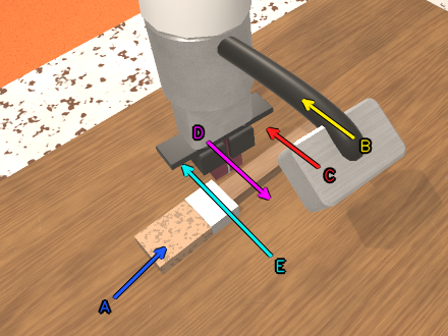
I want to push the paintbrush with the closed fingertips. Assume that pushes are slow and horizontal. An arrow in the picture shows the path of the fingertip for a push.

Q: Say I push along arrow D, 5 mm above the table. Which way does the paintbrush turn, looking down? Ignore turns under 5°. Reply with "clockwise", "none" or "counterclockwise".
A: clockwise
